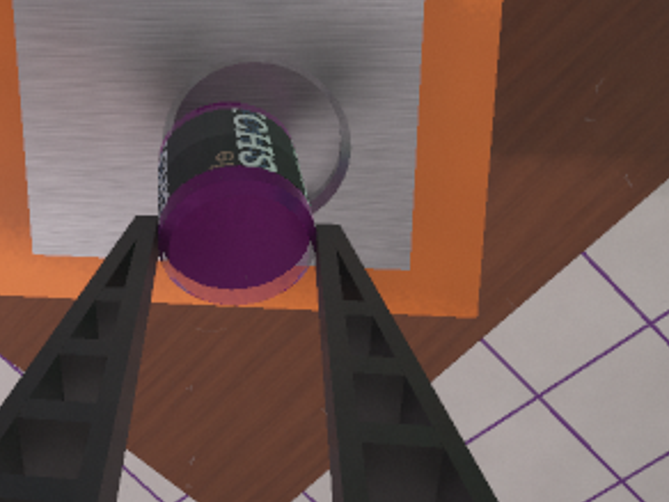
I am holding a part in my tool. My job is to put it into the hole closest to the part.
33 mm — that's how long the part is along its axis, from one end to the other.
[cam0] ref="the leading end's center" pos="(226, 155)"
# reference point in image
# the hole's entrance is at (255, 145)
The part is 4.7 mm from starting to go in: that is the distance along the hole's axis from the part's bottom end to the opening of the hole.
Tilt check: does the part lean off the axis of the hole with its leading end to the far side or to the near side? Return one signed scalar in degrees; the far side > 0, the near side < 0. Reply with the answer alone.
-9

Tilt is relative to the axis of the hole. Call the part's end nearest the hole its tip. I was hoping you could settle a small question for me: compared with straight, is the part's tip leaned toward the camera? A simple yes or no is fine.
Yes

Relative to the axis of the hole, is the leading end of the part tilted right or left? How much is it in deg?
8° left

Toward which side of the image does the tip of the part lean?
Left

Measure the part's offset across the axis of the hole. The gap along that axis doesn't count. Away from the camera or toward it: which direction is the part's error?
Away from the camera.

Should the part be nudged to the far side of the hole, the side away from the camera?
No

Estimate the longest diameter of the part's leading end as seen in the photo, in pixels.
118

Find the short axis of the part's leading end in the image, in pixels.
98

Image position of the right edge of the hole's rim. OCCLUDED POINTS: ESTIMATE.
(342, 154)

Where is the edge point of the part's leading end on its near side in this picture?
(231, 104)

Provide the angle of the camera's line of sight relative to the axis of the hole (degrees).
26

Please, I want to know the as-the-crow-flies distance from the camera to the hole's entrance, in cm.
19.5 cm

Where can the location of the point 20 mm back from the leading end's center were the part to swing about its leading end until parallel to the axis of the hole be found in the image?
(221, 197)

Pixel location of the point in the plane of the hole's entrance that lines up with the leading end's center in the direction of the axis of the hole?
(227, 146)
